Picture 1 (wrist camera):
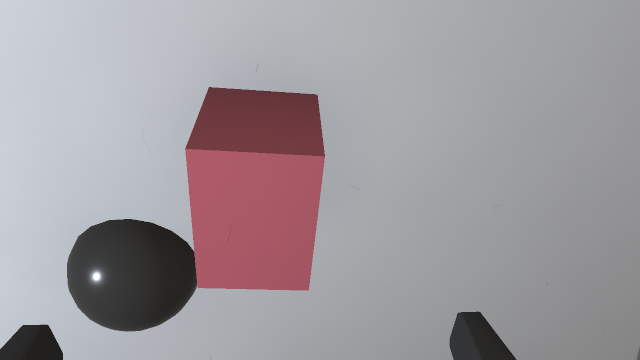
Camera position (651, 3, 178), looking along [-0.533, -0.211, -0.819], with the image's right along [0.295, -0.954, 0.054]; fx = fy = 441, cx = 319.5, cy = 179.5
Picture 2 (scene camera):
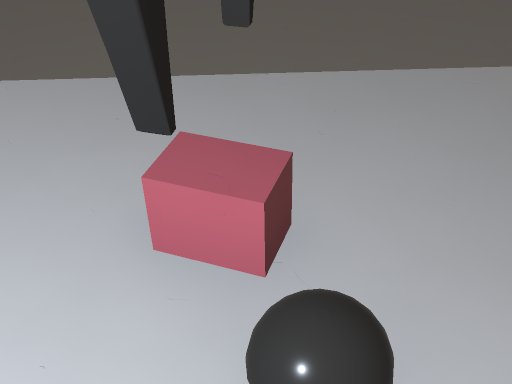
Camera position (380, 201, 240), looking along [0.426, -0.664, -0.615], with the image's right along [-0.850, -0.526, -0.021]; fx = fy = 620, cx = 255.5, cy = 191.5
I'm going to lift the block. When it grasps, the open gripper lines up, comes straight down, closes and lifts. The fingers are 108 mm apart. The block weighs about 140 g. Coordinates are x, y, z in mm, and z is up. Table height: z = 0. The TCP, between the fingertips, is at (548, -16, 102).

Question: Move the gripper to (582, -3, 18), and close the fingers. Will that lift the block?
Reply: No

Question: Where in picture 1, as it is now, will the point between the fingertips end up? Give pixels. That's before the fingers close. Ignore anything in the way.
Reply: (257, 87)

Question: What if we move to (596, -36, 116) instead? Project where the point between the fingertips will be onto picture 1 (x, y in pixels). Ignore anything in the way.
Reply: (407, 262)

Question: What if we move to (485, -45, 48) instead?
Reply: (296, 325)

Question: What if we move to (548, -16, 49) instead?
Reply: (267, 211)
